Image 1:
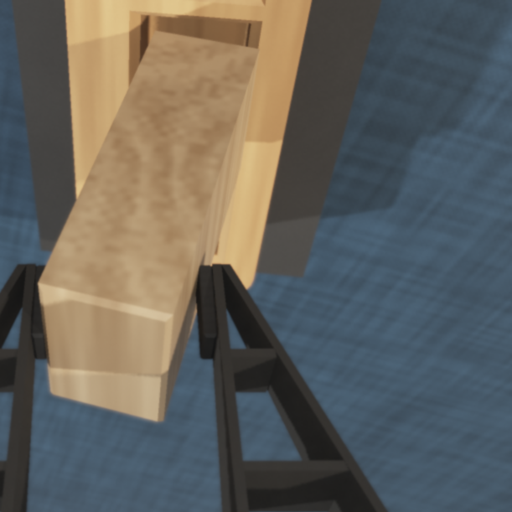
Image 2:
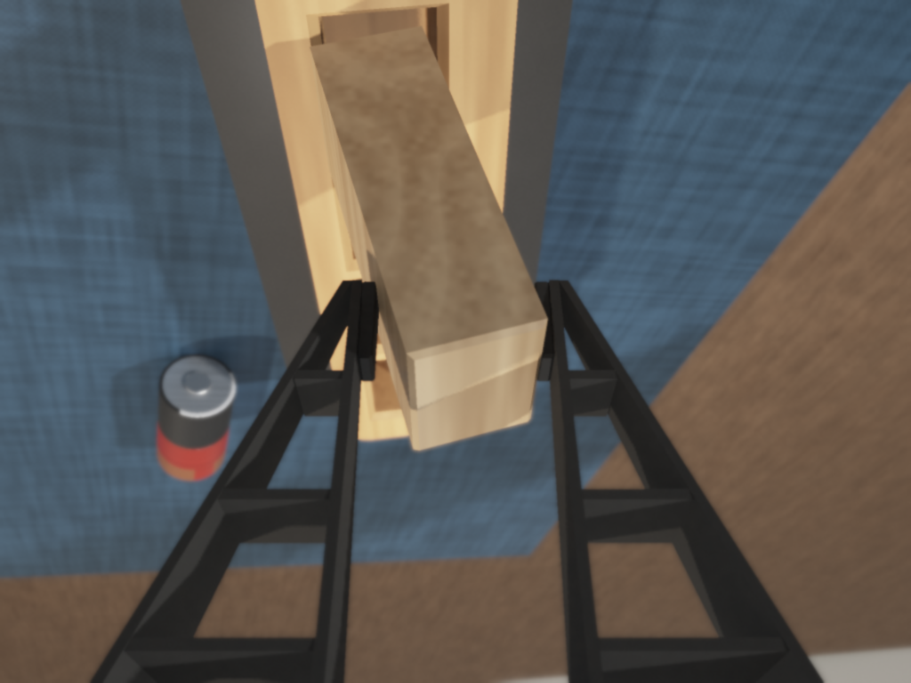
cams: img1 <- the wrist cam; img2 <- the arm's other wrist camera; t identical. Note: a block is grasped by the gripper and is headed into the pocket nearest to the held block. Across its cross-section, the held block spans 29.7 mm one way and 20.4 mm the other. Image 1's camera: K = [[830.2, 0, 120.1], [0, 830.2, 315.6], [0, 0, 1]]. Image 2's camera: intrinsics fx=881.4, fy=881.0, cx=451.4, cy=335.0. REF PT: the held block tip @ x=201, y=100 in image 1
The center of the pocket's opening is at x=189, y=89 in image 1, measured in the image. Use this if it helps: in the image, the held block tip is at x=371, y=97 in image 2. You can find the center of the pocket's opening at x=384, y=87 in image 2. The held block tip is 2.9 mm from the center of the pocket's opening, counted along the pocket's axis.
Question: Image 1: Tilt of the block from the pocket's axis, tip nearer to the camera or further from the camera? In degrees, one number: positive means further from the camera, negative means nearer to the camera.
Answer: 1
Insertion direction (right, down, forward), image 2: [-0.13, -0.82, 0.56]
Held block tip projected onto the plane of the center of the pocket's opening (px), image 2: x=369, y=87
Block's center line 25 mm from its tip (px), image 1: x=171, y=181
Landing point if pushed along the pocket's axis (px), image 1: x=202, y=91

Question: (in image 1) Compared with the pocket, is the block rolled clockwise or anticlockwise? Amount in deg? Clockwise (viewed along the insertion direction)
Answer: 0°

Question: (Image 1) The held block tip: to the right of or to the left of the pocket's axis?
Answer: Right

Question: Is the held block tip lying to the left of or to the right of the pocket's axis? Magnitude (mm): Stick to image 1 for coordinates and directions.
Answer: 2.7 mm right
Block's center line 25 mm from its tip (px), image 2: x=404, y=191
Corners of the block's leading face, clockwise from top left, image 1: x=160, y=32, x=255, y=49, x=238, y=161, x=155, y=144
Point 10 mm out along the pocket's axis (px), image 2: x=388, y=122
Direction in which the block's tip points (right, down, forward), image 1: [0.28, -0.76, 0.58]
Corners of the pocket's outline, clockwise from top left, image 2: x=318, y=23, x=438, y=13, x=439, y=141, x=337, y=150
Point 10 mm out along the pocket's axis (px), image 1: x=185, y=121

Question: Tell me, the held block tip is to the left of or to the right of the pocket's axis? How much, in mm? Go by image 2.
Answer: 2.7 mm left

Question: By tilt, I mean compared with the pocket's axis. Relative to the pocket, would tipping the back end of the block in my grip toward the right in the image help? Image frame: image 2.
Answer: No

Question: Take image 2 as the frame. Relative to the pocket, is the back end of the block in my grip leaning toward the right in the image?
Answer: Yes
